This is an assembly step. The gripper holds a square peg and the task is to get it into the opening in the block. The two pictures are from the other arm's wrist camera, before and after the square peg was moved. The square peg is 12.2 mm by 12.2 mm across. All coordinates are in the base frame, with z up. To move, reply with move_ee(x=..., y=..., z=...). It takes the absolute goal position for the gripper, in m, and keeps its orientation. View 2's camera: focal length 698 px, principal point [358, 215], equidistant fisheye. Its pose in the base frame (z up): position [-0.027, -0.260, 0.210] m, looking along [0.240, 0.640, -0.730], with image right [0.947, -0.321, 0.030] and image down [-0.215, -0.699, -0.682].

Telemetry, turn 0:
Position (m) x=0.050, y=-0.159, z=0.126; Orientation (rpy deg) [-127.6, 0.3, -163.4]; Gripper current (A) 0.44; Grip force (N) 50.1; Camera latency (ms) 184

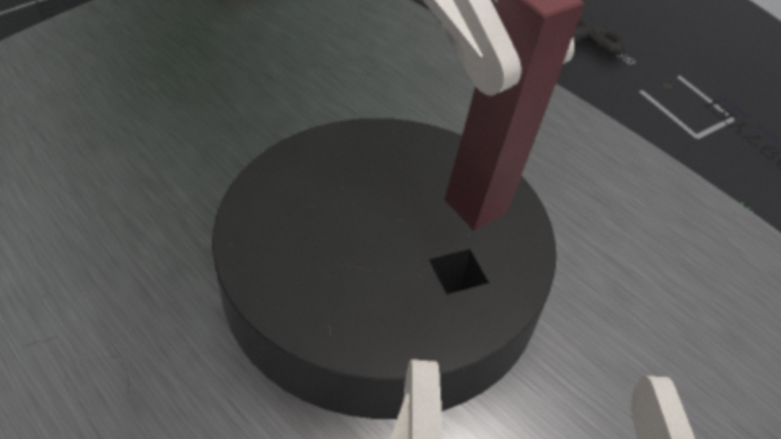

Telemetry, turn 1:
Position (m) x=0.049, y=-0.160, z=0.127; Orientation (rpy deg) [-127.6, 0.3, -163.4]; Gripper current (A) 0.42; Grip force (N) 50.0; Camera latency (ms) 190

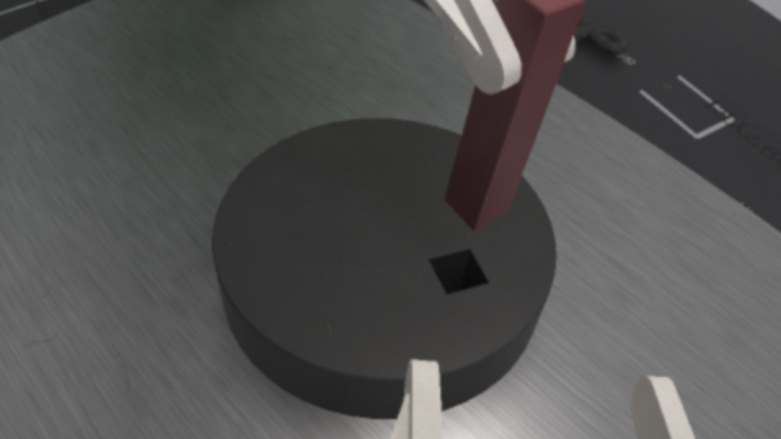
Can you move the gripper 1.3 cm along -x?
move_ee(x=0.036, y=-0.160, z=0.127)
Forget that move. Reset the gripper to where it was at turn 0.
move_ee(x=0.050, y=-0.159, z=0.126)
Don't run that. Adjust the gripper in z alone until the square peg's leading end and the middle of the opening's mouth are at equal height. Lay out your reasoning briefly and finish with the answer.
Now at x=0.049, y=-0.160, z=0.127
Move by x=0.000, y=0.000, z=-0.026
x: 0.049 + 0.000 = 0.049
y: -0.160 + 0.000 = -0.160
z: 0.127 - 0.026 = 0.101
Answer: move_ee(x=0.049, y=-0.160, z=0.101)
